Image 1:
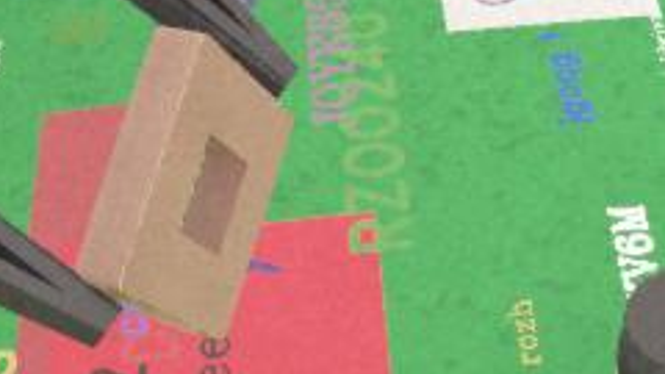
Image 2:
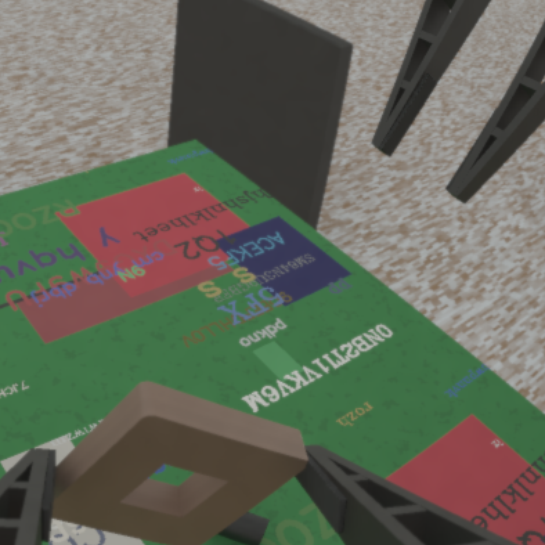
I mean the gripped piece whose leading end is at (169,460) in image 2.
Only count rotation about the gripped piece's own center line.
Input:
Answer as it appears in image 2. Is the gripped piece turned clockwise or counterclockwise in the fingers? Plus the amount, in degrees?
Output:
Clockwise, 29.5°
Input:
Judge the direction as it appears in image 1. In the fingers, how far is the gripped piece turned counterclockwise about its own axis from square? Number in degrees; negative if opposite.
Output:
29.5
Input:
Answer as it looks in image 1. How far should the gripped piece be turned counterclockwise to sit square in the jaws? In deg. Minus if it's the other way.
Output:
-29.5
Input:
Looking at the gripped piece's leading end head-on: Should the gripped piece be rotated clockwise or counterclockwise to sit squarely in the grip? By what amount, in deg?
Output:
Clockwise, 29.5°
